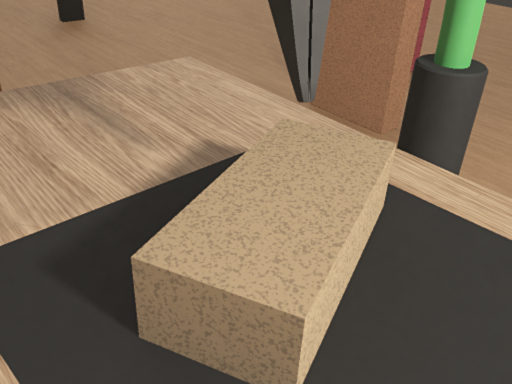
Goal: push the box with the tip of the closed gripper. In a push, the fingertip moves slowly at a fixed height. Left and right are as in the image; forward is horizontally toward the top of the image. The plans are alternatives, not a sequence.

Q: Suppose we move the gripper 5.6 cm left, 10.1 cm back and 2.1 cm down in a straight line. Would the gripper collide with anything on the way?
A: No.

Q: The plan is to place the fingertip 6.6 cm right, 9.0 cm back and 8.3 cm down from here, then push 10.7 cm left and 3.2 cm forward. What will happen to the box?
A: It slides, and turns clockwise by about 45° (seen from above).

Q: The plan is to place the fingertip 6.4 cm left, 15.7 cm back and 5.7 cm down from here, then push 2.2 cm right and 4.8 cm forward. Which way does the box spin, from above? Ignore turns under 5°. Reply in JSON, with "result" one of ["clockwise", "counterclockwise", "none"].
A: {"result": "none"}

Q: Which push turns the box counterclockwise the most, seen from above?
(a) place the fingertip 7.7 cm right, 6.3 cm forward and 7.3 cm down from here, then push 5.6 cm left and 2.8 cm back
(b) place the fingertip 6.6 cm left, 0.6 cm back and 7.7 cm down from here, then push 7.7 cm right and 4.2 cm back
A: (a)

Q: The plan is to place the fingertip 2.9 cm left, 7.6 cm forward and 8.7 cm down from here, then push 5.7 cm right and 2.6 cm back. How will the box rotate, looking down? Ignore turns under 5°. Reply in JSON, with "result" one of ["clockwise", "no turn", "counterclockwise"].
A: {"result": "clockwise"}

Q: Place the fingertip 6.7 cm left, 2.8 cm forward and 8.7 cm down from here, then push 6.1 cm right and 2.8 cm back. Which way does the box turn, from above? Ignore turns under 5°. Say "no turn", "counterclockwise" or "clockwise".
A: clockwise

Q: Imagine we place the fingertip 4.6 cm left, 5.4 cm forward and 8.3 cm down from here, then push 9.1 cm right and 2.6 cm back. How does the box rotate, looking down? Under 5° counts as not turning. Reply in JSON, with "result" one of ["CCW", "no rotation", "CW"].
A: {"result": "CW"}

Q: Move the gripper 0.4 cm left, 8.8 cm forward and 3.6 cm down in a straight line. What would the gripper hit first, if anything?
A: Nothing

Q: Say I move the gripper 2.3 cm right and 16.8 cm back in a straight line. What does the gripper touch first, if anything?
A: Nothing

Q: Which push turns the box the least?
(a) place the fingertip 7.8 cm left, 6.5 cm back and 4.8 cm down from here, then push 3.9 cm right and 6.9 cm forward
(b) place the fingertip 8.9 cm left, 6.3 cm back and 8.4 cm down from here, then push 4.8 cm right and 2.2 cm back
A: (a)
